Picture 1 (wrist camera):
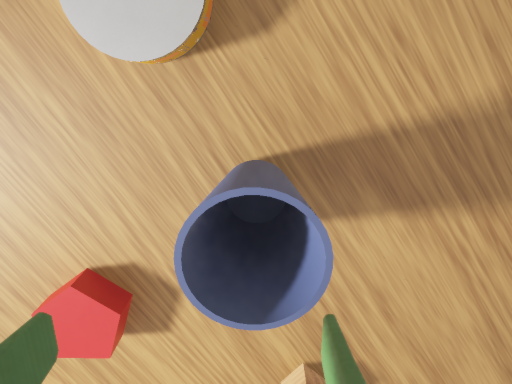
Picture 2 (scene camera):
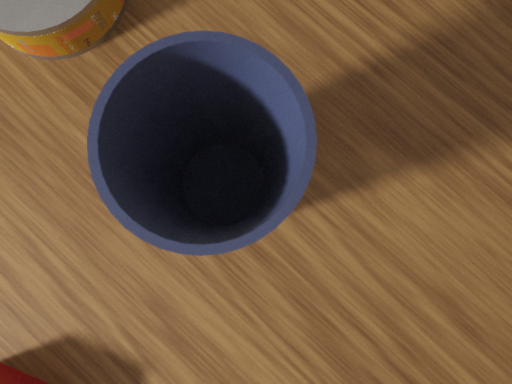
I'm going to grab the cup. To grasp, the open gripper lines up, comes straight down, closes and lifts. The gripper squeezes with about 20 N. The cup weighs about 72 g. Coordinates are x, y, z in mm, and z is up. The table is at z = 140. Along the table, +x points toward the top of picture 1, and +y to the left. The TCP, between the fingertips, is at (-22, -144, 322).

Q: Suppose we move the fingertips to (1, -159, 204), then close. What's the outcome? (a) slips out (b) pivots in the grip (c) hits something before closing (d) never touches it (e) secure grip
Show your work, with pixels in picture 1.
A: Open fingertips: (192, 156) and (317, 156)
Their height above the table: 64 mm
Way in: clear.
The fingers overlap it by 45 mm from their tips.
They meet a corner or a slope.
That's too steep for friction to hold.
Answer: a
